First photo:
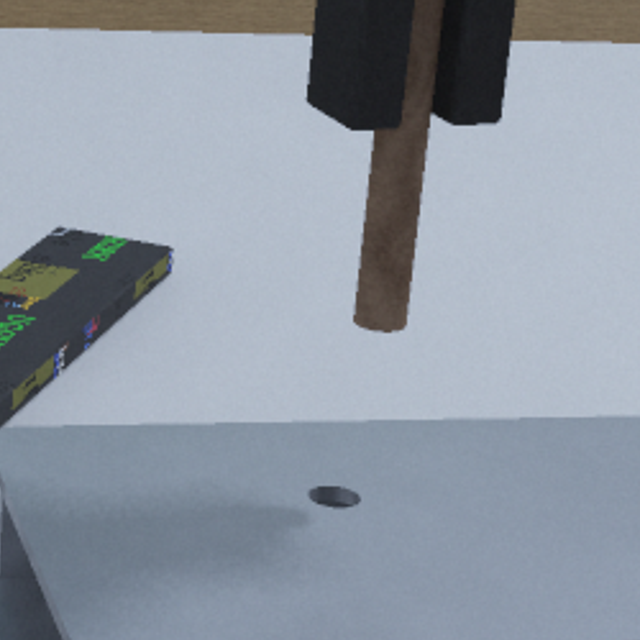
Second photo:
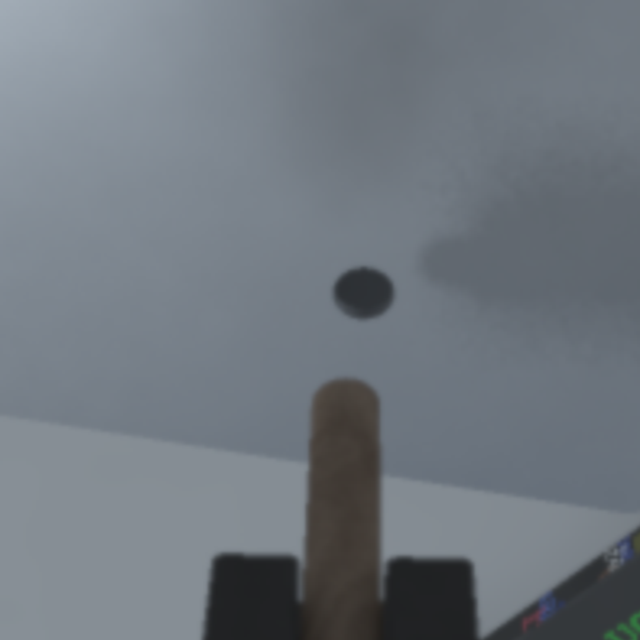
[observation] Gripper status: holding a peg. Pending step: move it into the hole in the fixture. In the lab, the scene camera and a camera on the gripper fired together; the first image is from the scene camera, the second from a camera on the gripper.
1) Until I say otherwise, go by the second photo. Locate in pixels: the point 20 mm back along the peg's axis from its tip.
[343, 520]

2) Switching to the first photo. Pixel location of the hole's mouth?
[334, 496]

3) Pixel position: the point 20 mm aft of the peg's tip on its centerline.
[394, 197]

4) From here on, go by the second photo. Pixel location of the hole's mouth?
[363, 293]

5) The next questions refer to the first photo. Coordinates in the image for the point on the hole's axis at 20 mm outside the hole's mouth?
[347, 378]

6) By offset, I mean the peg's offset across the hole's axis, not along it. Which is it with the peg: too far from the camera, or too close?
Too close to the camera, 2.9 mm.

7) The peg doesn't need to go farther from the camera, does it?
Yes, it does.

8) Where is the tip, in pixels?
[379, 322]

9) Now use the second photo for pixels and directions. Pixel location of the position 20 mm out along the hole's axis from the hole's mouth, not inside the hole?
[363, 382]

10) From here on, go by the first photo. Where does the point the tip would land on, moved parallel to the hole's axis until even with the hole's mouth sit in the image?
[358, 507]

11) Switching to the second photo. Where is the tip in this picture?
[345, 405]

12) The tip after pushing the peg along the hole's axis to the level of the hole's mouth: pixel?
[348, 264]

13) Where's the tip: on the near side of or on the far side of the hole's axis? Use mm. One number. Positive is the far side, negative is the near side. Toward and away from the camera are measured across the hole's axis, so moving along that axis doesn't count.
-4.5
